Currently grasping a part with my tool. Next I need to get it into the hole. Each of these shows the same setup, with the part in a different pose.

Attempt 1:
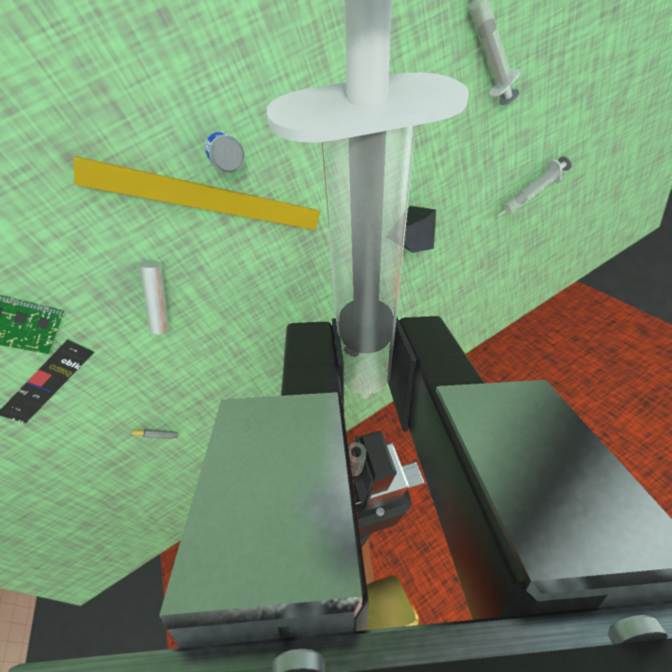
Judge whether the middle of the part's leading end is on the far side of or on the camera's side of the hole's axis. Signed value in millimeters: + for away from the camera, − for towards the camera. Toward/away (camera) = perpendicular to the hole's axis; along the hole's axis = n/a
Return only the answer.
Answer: 0

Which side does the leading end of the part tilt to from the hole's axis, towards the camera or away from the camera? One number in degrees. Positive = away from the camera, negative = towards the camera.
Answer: -3
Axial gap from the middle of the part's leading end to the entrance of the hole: 56 mm

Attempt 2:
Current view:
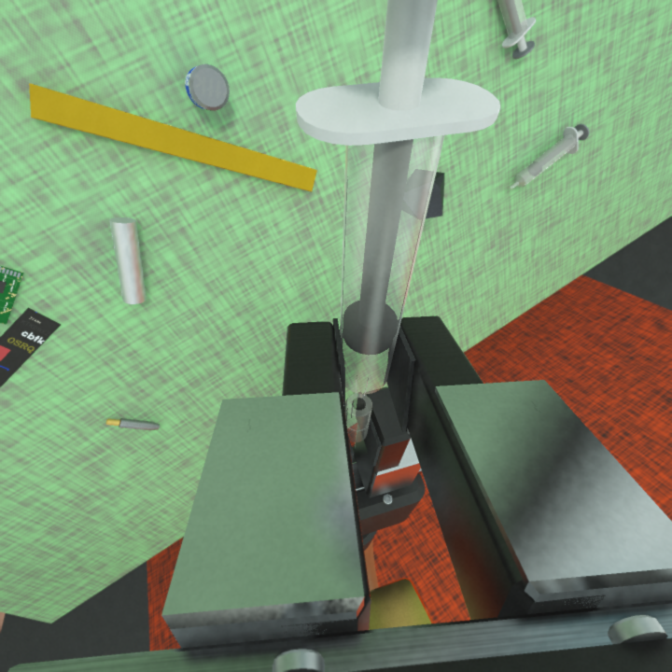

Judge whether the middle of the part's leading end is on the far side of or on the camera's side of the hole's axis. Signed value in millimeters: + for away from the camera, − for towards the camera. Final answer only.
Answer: 0

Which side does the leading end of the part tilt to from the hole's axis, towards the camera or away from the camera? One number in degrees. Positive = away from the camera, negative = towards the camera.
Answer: 0
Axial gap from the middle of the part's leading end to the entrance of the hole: 7 mm
